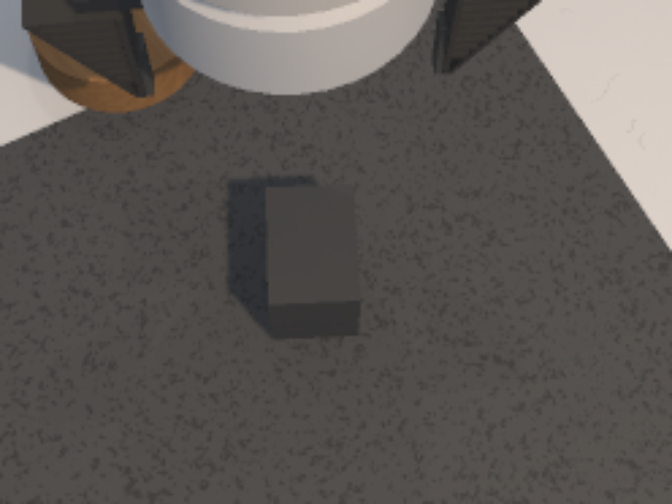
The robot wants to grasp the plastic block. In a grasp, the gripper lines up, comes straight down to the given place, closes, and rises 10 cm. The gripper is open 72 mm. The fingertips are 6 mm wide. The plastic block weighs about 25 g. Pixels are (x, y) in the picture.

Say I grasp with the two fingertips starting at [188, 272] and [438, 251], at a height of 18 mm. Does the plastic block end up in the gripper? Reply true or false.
true
